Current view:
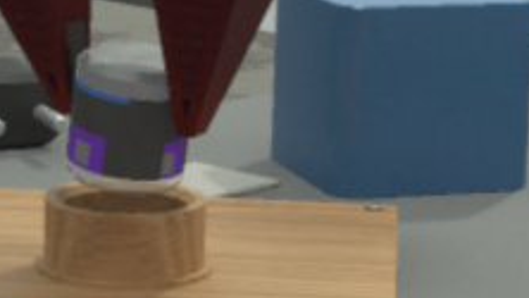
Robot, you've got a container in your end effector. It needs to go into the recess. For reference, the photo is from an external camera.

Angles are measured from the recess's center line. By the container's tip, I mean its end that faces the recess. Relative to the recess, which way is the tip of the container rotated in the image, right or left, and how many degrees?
Left, 6.0 degrees

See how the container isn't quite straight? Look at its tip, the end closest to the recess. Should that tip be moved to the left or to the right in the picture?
Right

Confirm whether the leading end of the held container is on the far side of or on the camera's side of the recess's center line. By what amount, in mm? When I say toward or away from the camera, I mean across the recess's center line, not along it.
Hard to tell from this view: somewhere between 11.0 mm to the camera's side and 0.0 mm. I'd look again from closer, or from another side.

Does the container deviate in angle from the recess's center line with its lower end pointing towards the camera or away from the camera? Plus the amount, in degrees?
6.2 degrees away

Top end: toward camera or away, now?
toward

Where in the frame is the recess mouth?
(125, 197)

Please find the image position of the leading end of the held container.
(122, 178)

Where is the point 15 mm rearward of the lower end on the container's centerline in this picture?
(131, 114)

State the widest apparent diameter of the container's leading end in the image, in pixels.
100

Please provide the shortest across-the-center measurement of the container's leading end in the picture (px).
33

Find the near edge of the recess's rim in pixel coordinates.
(125, 212)

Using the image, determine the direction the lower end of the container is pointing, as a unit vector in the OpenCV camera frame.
[-0.12, 0.91, 0.40]

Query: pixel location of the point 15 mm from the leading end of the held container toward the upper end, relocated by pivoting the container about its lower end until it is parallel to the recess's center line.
(124, 112)

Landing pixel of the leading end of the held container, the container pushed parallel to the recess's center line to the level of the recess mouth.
(122, 199)
